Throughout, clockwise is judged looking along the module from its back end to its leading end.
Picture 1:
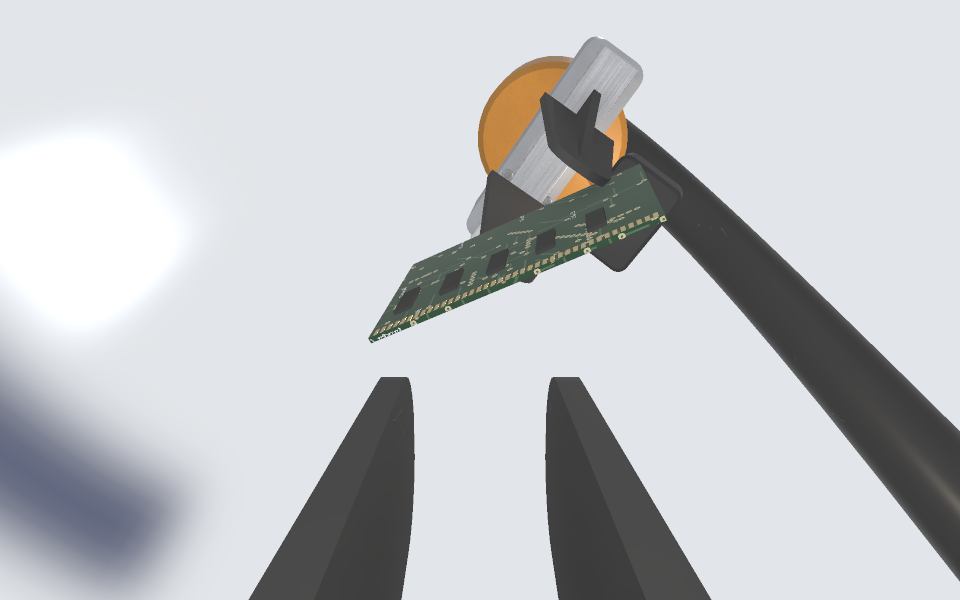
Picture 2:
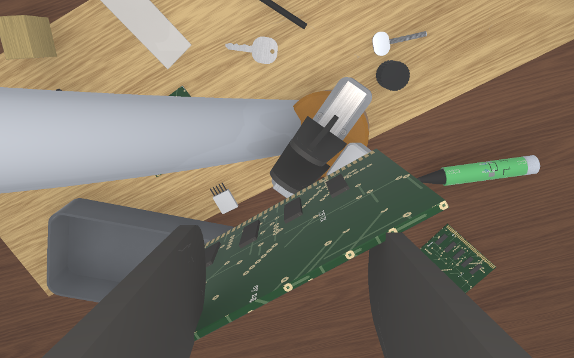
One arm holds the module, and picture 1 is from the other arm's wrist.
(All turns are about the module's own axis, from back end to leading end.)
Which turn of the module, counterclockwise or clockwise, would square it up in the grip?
clockwise
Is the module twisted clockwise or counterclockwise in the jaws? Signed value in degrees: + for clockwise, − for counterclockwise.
-30
